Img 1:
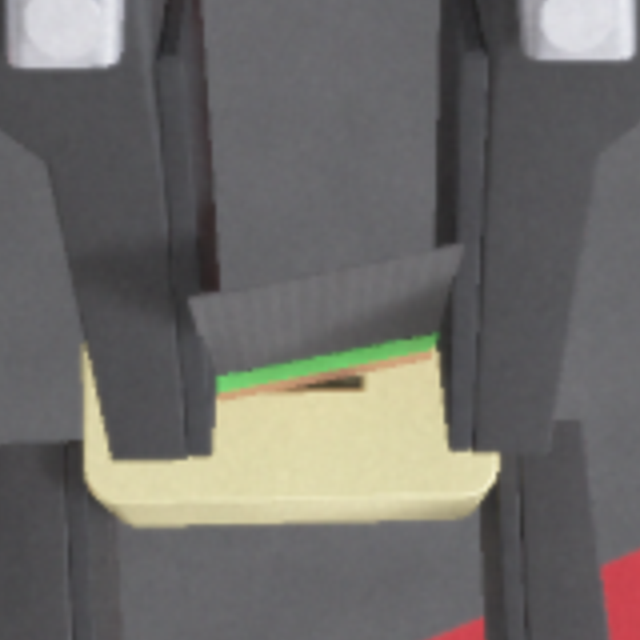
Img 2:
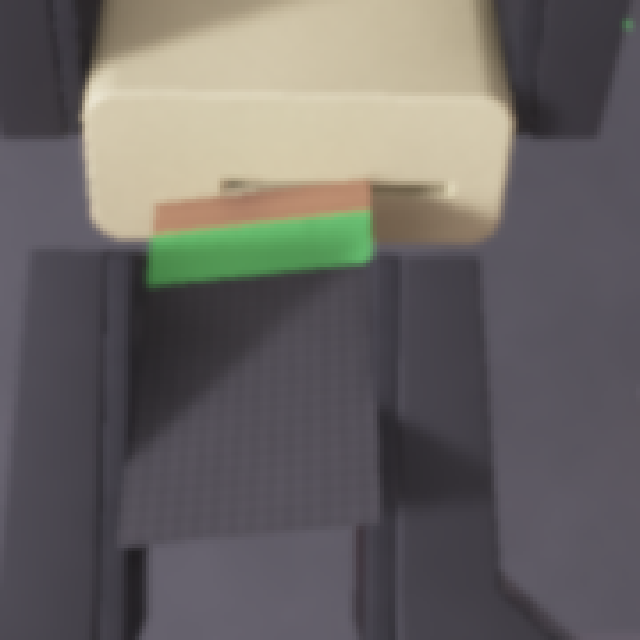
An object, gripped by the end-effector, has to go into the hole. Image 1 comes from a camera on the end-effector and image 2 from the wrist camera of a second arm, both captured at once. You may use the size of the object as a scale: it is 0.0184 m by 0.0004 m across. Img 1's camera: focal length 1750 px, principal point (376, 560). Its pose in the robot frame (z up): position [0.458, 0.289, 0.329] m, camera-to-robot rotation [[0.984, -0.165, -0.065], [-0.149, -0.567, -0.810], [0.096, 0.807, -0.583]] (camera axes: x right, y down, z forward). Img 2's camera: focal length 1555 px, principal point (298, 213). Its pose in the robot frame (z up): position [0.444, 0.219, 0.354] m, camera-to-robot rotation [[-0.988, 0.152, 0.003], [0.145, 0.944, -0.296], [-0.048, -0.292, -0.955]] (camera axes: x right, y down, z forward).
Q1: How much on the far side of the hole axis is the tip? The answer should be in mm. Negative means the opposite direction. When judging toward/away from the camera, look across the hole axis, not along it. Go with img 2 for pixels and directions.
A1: 0.2

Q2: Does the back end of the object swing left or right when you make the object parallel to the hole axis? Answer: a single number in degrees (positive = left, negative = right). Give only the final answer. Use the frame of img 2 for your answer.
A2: 0

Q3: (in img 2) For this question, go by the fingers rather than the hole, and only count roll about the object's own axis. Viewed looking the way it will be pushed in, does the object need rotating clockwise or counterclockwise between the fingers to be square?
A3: clockwise

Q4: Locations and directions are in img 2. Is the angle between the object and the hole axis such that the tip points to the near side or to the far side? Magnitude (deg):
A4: 0°

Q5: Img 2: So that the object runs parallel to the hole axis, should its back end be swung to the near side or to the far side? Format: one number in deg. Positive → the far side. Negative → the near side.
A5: 0

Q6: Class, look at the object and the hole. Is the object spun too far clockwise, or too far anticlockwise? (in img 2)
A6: anticlockwise

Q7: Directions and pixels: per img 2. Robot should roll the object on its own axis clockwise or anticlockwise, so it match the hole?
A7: clockwise

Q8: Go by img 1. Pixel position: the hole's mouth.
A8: (250, 384)

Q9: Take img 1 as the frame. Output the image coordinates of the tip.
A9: (325, 378)

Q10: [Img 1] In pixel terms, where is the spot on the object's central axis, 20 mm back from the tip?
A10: (325, 324)

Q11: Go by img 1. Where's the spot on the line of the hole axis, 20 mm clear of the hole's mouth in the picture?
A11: (237, 330)

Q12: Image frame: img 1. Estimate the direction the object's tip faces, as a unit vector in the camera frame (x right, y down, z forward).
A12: [-0.03, 0.10, 0.99]

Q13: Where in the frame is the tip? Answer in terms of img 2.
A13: (261, 192)

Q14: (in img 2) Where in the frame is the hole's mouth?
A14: (336, 189)

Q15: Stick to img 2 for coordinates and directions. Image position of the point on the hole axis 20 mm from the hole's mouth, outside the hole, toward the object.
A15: (341, 366)

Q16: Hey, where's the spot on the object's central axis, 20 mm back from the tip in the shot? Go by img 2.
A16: (254, 369)

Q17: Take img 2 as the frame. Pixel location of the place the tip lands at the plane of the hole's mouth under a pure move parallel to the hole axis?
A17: (261, 190)

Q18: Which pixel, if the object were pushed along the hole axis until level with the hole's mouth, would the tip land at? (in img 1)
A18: (325, 379)
